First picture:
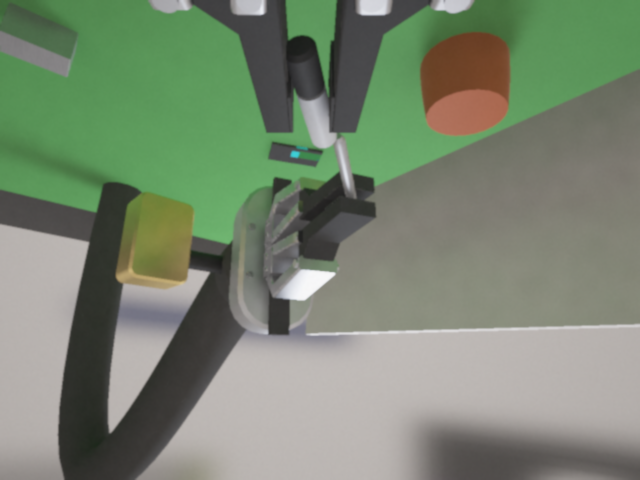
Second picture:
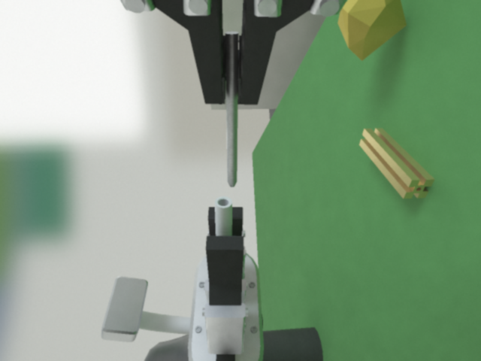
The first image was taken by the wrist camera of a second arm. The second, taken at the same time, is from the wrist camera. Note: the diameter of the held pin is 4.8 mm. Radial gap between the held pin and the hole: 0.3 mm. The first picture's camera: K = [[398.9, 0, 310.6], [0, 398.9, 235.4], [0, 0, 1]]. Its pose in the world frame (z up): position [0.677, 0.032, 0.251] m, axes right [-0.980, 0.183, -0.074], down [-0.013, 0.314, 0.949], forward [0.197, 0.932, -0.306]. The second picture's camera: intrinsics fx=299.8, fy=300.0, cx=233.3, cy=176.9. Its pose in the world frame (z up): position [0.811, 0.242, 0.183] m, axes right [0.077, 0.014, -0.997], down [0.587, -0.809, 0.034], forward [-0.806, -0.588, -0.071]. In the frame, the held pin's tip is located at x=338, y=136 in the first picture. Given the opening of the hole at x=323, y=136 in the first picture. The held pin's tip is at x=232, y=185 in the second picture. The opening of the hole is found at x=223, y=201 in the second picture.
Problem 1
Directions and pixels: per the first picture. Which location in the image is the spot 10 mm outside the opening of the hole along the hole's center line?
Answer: x=328, y=152
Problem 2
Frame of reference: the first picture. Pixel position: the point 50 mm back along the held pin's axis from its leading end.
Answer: x=351, y=195
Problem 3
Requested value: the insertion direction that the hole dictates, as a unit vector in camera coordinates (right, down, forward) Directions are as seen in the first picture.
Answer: [-0.18, -0.32, -0.93]
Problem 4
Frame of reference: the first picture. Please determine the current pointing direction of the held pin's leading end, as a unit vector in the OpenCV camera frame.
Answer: [-0.18, -0.33, -0.93]
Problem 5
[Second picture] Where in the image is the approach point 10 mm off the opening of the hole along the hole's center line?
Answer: x=223, y=185
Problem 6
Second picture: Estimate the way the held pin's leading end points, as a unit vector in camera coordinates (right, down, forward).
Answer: [0.00, 0.81, 0.59]
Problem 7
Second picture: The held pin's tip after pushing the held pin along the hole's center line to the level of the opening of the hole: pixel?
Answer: x=232, y=196
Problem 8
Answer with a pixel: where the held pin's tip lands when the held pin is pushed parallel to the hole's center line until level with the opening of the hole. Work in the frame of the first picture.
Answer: x=335, y=124
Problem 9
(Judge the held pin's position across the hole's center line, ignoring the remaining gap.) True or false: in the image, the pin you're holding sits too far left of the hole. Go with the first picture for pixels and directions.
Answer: False
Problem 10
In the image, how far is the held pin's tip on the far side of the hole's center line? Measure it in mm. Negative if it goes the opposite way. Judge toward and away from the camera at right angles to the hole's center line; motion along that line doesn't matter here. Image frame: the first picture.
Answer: 3.4
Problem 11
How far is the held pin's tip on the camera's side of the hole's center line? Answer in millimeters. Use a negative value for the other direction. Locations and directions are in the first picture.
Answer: -3.4
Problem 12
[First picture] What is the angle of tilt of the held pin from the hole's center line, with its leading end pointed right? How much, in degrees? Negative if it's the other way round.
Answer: 0
